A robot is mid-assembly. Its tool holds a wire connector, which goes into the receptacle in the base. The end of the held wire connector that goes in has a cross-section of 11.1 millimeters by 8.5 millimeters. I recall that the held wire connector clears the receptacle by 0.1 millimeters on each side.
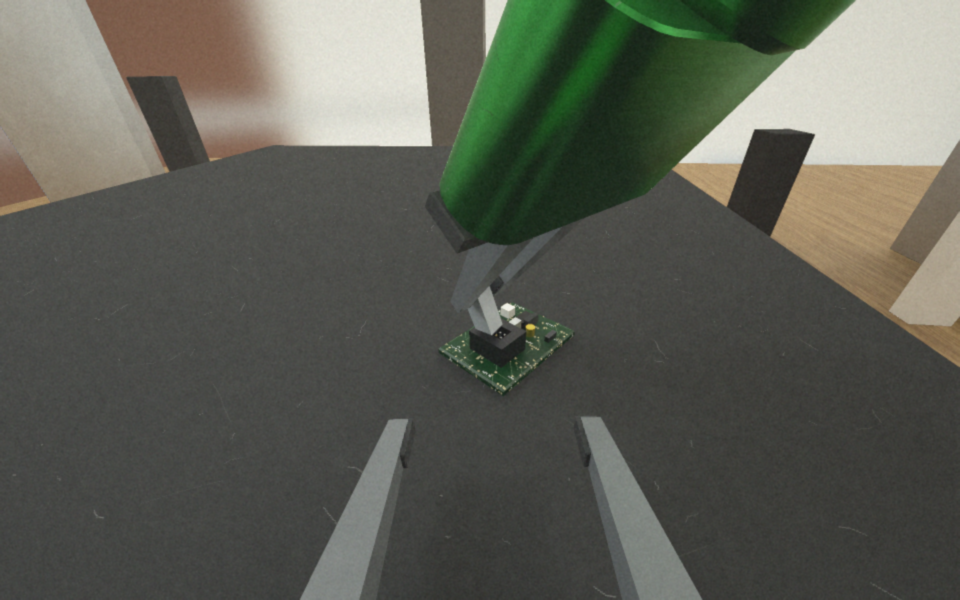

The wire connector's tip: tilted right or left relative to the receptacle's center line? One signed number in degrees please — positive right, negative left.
+16
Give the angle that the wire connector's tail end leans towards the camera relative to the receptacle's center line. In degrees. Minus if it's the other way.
+4
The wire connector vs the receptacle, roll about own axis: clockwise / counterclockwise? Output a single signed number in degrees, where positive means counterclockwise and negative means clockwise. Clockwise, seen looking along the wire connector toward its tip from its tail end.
+1
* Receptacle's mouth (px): (497, 330)
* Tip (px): (489, 326)
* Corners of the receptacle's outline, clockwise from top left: (483, 330), (495, 322), (511, 331), (500, 339)
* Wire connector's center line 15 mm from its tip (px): (480, 303)
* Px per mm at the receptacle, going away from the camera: 1.2
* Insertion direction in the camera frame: [0.02, 0.85, 0.53]
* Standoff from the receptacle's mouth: 2.9 mm
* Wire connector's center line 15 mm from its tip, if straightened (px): (489, 301)
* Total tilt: 16°
